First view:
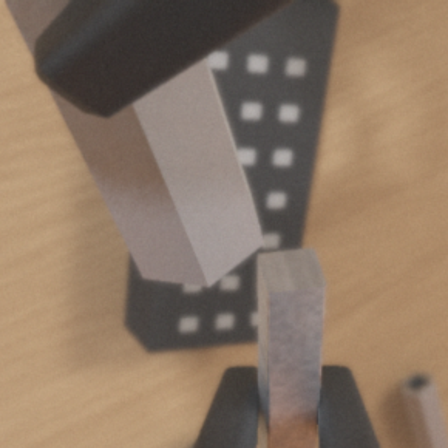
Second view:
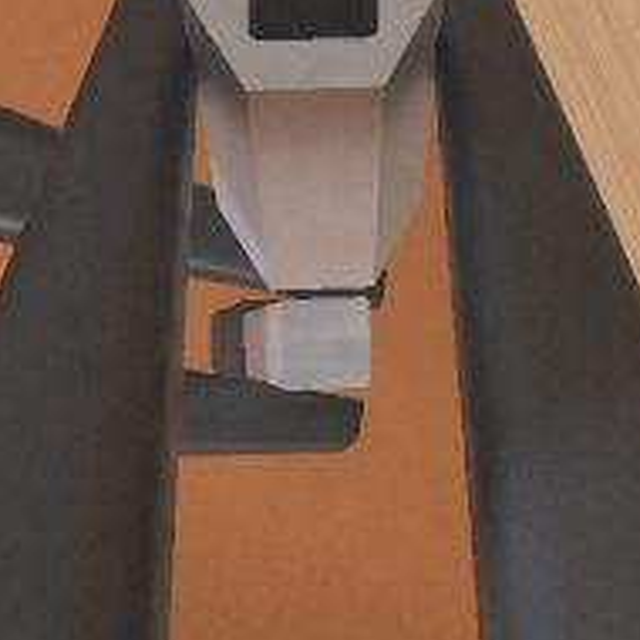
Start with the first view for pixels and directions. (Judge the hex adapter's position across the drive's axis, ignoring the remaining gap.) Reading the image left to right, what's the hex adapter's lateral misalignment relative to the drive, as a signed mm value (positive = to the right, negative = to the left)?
-9 mm
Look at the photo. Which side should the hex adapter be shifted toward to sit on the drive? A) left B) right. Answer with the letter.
B
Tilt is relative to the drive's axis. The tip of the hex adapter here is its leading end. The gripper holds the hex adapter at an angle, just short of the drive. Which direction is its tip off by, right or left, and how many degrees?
Right, 13 degrees
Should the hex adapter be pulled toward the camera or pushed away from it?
pushed
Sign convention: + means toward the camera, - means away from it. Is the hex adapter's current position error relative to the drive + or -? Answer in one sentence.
The error is +.
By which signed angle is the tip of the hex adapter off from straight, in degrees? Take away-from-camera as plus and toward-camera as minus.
+7°
